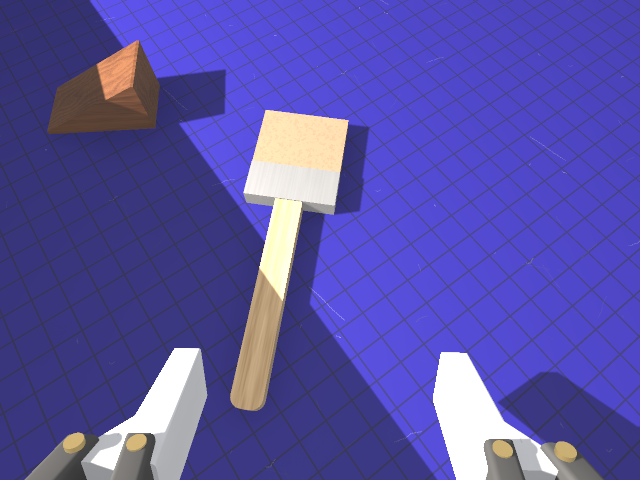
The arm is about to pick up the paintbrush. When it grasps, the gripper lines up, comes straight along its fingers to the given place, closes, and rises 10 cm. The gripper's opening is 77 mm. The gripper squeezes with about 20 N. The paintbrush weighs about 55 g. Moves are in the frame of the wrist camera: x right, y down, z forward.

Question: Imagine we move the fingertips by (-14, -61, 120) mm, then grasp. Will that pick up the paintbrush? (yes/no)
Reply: no

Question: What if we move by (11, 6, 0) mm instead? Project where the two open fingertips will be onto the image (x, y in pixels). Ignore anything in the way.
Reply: (236, 390) and (469, 394)

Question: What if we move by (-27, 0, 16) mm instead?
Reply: (142, 360) and (351, 363)

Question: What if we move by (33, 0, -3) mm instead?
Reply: (302, 376) and (540, 380)
